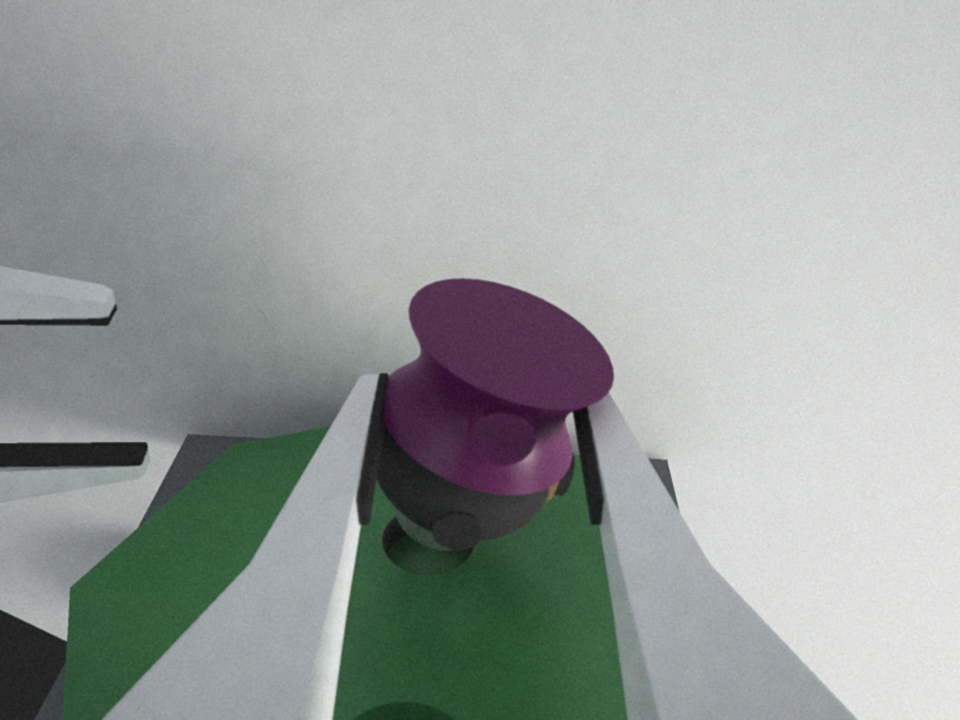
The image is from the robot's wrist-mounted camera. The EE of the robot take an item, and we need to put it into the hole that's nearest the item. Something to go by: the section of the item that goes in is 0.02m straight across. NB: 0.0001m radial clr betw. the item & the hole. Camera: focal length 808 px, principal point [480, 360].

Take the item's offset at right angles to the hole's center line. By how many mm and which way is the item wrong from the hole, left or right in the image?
1.8 mm right
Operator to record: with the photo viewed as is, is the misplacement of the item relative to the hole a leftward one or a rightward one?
Rightward
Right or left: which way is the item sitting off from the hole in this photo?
right
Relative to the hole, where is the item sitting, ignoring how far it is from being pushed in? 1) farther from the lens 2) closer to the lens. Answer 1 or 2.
2
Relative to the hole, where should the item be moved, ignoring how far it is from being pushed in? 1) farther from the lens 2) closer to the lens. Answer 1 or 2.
1
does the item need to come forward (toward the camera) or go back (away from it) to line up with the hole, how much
back, 2.1 mm
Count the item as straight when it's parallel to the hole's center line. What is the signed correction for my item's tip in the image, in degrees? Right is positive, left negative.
17°
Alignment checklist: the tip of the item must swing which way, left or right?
right
